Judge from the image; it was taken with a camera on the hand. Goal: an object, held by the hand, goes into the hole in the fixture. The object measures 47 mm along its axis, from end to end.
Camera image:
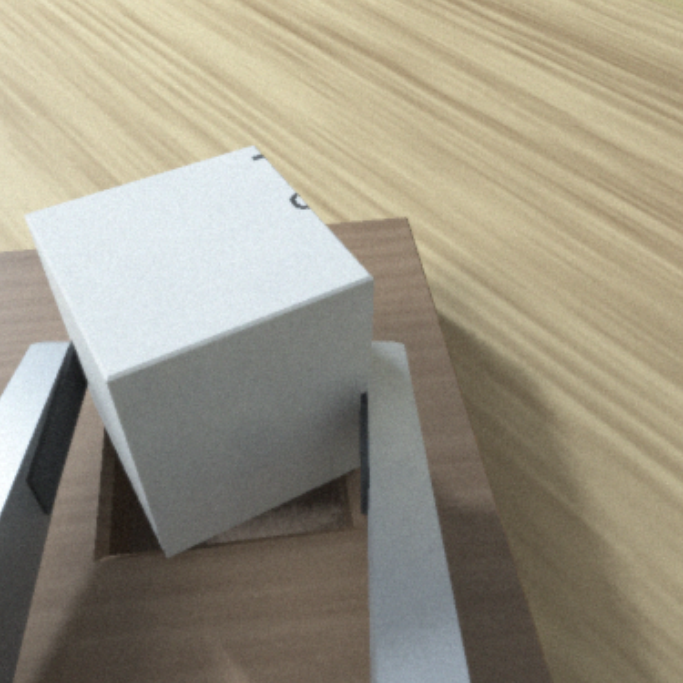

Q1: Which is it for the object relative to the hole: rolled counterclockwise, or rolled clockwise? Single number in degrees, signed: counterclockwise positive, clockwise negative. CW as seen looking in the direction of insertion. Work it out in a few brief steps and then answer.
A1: Across its lower end, its midline runs from (130, 474) to (314, 395)
Matched to the hole, that would run from (124, 444) to (325, 422)
So it's rolled about 22° counterclockwise
Answer: +22

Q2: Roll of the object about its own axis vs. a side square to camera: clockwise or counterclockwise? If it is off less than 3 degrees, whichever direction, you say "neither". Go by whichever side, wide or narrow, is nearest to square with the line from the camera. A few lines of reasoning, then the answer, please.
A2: Across its lower end, its midline runs from (130, 474) to (314, 395)
Square to the camera, that would run from (124, 452) to (323, 414)
So it's rolled about 16° counterclockwise
Answer: Counterclockwise

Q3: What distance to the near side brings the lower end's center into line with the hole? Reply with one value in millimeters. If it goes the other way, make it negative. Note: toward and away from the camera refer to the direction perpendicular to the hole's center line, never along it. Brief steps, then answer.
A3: Lower end at (226, 433), hole at (226, 437)
Gap along the axis ≈ 0.5 mm
Pushed straight in, it lands at (226, 434)
Its miss has a component of 2.3 px to the far side
Scale that way ≈ 4.05 px/mm
Offset = 2.3 / 4.05 = 0.6 mm
Answer: +0.6

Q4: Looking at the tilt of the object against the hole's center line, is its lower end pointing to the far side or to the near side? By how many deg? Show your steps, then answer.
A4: Lower end at (226, 433)
30 mm back along its center line: (206, 323)
If it were straight, that would be at (206, 323)
The difference has a component of 0.0 px to the near side
At about 4.19 px/mm, that's 0.0 / 4.19 = 0.0 mm
Its rear end leans asin(0.0 / 30) = 0° that way
Answer: 0 degrees

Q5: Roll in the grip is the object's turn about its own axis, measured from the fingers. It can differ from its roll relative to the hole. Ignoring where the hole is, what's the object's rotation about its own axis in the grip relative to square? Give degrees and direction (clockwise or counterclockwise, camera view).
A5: 30° counterclockwise

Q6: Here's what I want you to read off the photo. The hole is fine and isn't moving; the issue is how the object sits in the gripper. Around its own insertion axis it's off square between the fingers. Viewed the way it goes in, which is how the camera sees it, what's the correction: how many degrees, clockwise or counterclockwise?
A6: 30 degrees clockwise

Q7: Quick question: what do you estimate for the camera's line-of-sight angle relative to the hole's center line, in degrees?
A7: 38

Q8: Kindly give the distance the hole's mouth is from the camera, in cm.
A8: 15.5 cm

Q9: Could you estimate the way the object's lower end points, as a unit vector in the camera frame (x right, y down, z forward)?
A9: [0.00, 0.67, 0.75]

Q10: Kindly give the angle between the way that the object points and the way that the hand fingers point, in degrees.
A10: 90

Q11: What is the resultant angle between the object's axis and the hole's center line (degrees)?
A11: 0

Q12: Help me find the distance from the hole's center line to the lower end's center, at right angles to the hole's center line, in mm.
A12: 0.6
